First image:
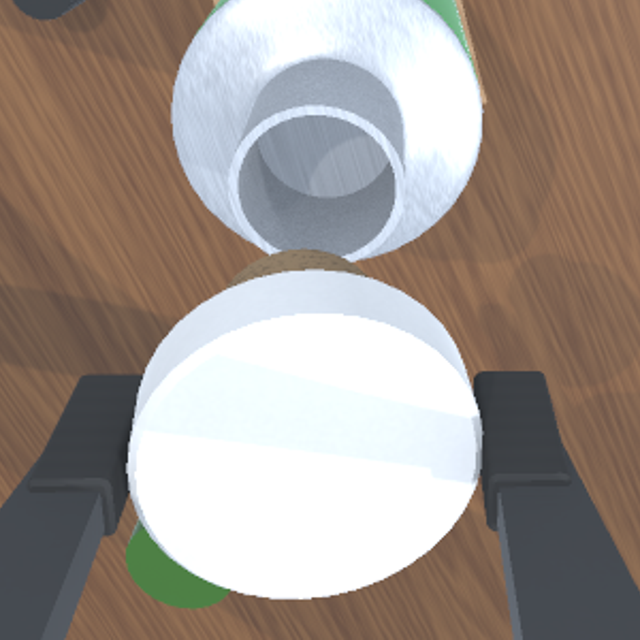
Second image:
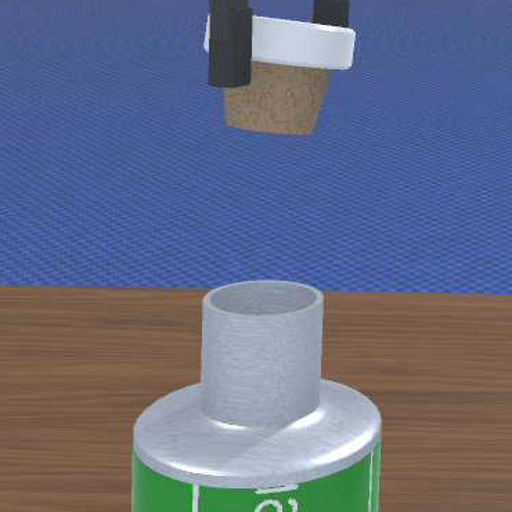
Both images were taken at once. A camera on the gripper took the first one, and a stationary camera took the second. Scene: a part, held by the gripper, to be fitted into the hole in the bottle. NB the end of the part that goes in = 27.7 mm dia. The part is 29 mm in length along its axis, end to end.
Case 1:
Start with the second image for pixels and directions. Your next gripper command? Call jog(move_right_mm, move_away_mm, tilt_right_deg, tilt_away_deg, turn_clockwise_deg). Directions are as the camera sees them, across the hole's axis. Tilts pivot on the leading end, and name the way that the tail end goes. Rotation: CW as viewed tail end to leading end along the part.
jog(0.0, -0.9, -6, -4, 0)
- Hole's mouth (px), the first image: [317, 189]
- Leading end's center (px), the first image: [300, 322]
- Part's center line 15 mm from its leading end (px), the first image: [304, 391]
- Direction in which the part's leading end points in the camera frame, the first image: [-0.14, -0.38, 0.91]
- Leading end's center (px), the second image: [269, 128]
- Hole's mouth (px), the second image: [263, 297]
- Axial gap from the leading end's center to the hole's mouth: 46.2 mm
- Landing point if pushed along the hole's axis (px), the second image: [263, 296]
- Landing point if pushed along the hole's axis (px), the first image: [321, 186]
